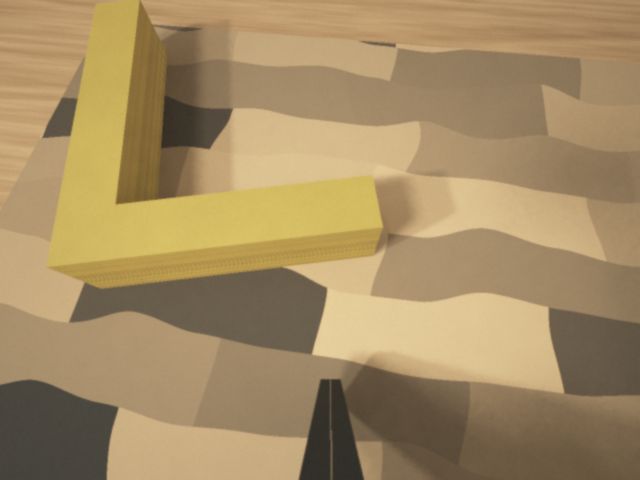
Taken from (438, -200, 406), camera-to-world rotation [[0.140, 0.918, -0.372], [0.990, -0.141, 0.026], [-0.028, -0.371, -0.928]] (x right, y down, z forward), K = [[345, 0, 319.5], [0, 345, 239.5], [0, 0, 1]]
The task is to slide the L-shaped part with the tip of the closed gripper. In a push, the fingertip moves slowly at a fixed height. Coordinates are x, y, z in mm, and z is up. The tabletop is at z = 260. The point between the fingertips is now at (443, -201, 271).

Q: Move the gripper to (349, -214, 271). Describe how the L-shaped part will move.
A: It slides, and turns counterclockwise by about 20° (seen from above).

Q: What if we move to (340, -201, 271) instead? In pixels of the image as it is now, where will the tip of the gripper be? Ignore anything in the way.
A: (297, 155)

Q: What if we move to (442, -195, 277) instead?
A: (347, 389)
